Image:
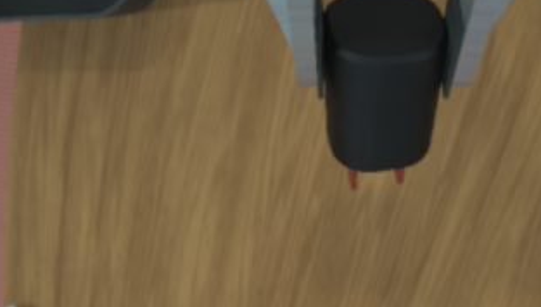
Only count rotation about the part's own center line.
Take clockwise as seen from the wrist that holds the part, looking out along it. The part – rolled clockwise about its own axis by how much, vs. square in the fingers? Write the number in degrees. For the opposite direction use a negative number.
-9
